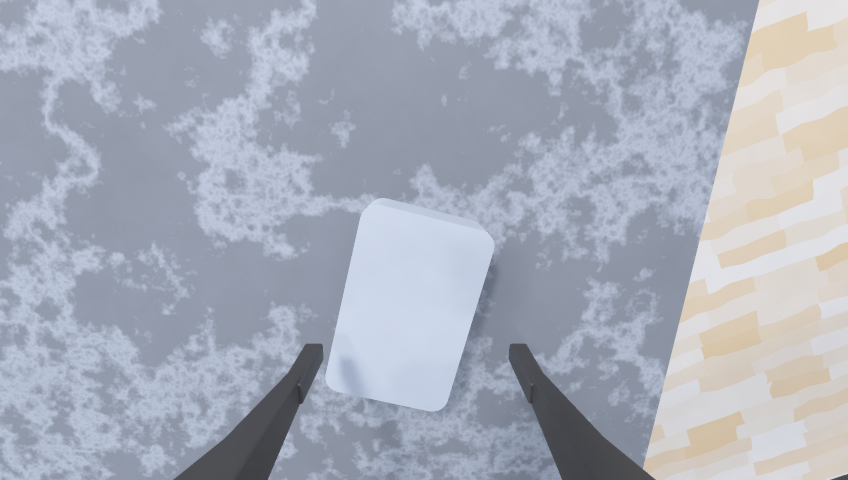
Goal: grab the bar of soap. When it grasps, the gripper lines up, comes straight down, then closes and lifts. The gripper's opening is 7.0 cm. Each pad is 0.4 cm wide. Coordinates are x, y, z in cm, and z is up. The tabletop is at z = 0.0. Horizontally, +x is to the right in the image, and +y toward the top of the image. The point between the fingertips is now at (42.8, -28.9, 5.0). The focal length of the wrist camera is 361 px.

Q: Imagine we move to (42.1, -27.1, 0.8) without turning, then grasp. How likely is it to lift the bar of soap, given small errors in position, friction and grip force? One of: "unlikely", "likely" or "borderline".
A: borderline
